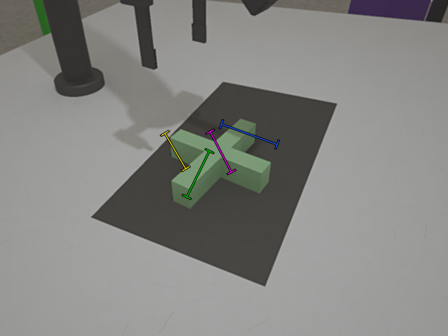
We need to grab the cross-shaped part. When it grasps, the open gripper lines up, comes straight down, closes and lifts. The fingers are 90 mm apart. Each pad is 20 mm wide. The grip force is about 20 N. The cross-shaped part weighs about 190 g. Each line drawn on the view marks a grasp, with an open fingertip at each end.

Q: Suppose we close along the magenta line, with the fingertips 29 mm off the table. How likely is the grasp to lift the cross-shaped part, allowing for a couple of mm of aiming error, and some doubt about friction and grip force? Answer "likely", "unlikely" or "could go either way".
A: likely
